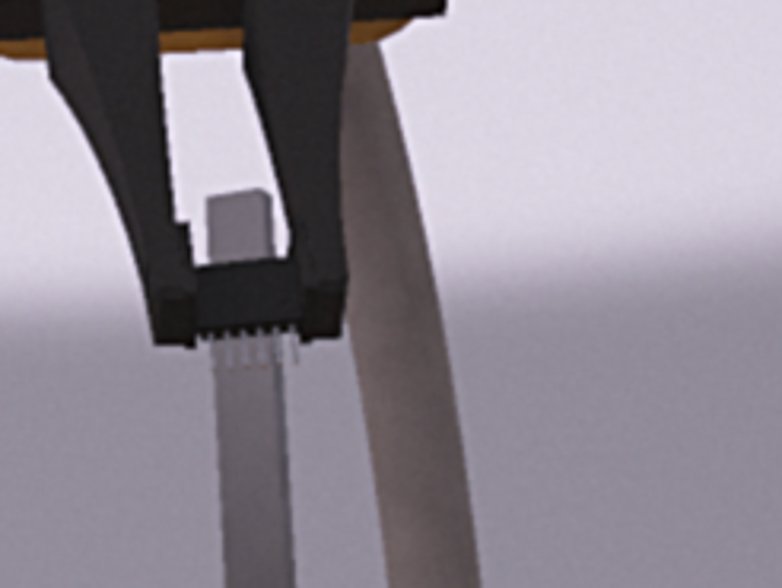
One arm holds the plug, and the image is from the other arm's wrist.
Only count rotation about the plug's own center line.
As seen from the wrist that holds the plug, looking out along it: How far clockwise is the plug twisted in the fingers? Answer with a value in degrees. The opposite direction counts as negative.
+5
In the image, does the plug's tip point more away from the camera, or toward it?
Toward
